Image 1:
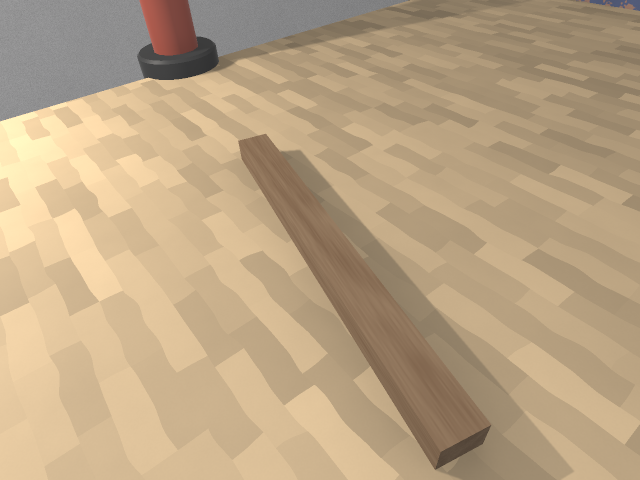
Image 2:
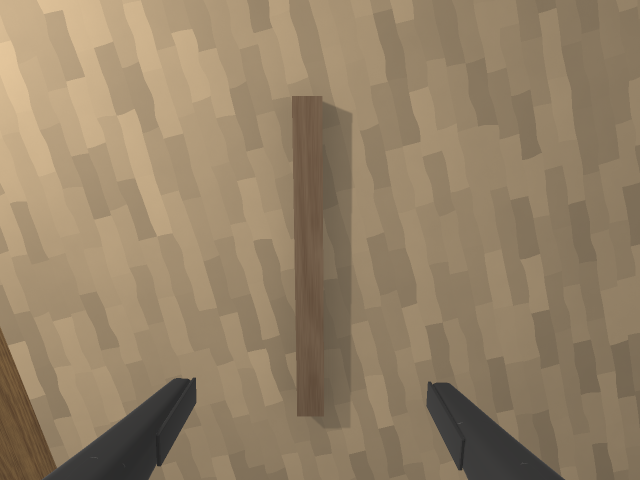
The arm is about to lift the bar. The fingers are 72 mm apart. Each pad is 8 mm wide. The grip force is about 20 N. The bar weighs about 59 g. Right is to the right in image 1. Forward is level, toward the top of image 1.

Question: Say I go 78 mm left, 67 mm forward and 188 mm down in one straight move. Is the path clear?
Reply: No
